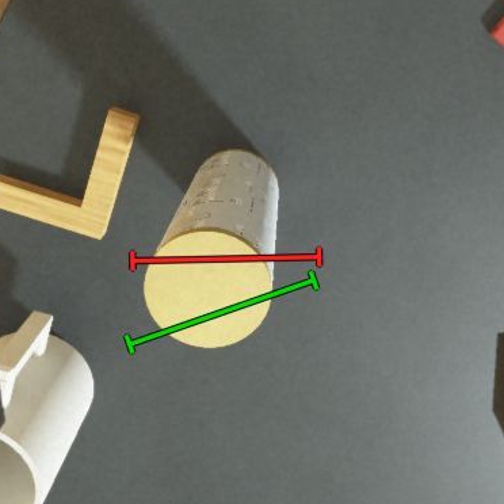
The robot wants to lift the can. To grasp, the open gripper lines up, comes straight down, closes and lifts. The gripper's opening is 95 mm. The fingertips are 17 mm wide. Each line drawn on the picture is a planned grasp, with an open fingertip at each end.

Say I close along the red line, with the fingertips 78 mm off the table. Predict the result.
It's held firmly, and lifts cleanly.
